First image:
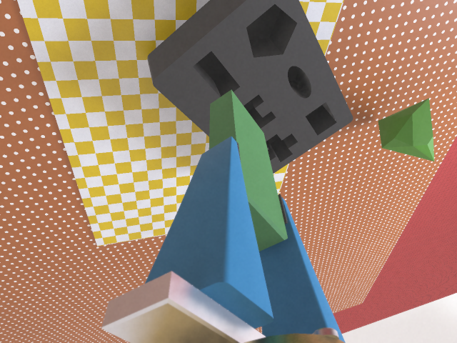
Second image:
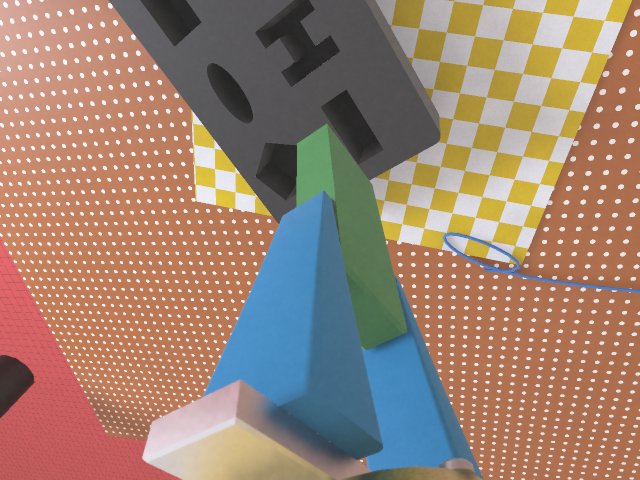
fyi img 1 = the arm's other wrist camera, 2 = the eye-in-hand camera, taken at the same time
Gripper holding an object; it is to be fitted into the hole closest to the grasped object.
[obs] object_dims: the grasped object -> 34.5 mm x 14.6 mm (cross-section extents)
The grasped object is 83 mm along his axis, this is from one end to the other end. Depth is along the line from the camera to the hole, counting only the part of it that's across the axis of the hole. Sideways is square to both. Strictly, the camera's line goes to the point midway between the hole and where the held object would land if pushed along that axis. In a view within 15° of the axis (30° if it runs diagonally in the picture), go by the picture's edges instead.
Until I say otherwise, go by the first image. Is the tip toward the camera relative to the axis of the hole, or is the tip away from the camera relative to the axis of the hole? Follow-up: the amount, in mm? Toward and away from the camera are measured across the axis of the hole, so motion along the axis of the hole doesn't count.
0.6 mm toward
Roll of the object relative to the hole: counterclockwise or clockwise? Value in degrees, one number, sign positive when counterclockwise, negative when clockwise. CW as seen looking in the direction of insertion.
-1
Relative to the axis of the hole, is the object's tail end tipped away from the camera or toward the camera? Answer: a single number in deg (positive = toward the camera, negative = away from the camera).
13
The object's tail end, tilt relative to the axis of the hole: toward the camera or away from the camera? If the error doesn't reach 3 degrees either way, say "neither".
Toward
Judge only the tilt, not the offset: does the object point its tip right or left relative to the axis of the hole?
Right
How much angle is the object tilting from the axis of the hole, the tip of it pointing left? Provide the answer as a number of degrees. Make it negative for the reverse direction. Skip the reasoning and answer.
-10
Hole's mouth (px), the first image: (217, 77)
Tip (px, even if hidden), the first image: (237, 118)
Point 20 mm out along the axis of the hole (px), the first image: (225, 92)
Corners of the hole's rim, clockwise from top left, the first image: (192, 66), (211, 50), (240, 86), (222, 100)
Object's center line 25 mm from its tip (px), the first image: (240, 141)
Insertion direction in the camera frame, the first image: [-0.27, -0.70, 0.66]
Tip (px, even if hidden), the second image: (335, 163)
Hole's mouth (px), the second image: (352, 128)
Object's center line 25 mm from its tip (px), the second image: (340, 195)
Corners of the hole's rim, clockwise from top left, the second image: (320, 106), (346, 89), (383, 149), (358, 164)
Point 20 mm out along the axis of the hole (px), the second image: (346, 140)
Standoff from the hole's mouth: 49.2 mm
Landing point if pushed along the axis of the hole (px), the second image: (352, 129)
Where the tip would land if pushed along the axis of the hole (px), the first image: (217, 76)
